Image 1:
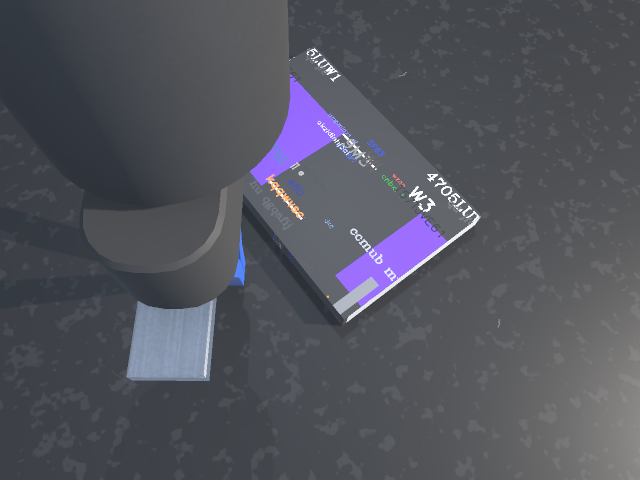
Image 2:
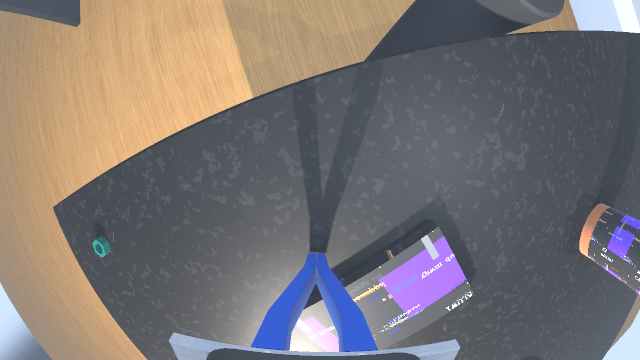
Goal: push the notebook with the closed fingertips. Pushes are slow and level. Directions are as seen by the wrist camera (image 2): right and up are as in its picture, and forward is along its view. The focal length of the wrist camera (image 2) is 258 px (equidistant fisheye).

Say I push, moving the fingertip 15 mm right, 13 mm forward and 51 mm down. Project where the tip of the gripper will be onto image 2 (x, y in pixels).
(336, 316)

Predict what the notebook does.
It slides, and turns counterclockwise by about 20° (seen from above).

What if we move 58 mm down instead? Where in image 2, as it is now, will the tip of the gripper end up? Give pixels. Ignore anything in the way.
(316, 333)

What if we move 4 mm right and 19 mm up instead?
(323, 234)

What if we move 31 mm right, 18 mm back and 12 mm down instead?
(366, 287)
